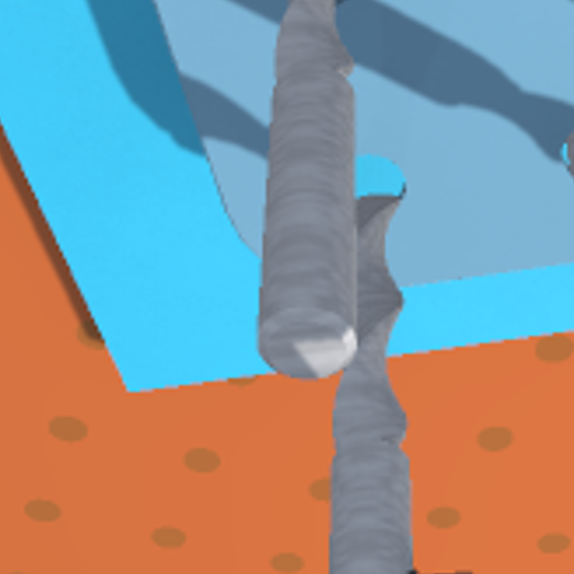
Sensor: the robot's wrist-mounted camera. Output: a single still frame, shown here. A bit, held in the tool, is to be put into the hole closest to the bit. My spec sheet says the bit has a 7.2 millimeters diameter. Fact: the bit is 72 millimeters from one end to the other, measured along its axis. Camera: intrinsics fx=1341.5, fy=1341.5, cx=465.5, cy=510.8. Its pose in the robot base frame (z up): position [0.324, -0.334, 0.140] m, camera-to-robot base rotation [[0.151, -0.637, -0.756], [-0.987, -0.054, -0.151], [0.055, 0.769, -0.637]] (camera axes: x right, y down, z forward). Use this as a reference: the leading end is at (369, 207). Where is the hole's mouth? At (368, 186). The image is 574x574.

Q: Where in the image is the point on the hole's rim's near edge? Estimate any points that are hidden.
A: (368, 154)

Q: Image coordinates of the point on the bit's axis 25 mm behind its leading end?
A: (370, 356)

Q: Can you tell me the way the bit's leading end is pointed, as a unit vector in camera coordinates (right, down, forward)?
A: [-0.05, -0.75, 0.66]

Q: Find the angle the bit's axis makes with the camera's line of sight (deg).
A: 35.5

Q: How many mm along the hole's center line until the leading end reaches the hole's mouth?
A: 2.5 mm

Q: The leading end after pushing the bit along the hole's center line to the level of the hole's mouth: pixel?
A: (369, 193)

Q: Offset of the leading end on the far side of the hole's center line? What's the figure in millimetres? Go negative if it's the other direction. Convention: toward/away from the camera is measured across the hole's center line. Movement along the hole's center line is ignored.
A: +1.0

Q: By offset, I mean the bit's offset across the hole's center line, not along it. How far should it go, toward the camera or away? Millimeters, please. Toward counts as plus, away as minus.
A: +1.0 mm

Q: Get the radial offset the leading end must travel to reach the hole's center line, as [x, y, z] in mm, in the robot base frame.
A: [1.0, 0.2, 0.0]

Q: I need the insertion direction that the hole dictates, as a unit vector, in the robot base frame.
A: [0.00, 0.00, -1.00]

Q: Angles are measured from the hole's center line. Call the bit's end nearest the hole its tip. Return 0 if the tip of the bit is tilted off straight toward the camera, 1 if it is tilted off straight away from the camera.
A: 1

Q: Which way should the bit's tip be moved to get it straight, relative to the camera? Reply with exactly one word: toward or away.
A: toward
